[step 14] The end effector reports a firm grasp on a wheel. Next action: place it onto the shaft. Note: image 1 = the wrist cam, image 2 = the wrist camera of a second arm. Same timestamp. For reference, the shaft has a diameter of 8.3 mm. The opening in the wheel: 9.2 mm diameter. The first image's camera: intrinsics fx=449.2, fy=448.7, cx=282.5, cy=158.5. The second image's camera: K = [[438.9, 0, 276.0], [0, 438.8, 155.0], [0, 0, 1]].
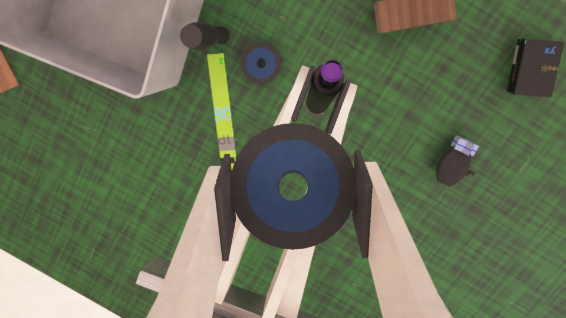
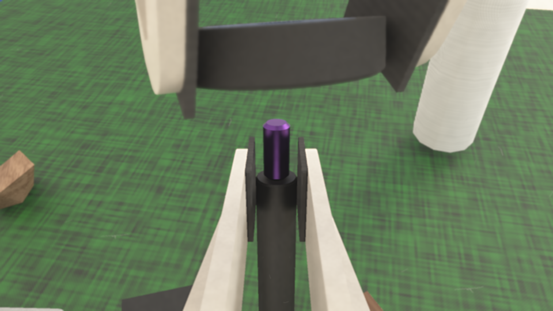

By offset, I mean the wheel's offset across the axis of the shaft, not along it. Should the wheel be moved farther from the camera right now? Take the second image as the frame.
Yes
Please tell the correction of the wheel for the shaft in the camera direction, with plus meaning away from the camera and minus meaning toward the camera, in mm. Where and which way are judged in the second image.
+44.5 mm
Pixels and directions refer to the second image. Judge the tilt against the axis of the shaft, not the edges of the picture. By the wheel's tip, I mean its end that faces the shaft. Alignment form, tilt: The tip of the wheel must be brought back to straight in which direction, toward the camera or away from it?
The tip must be brought back 7° away from the camera.
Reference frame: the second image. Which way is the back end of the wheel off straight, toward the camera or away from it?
Away from the camera, by 7°.
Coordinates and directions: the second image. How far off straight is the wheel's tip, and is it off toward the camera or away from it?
7°, toward the camera
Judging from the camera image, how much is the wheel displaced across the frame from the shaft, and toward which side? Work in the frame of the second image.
1.2 mm toward the right
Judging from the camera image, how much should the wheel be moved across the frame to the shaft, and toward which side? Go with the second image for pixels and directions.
1.2 mm toward the left
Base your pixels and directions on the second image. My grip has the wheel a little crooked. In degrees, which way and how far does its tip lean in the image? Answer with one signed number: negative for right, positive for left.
-4°
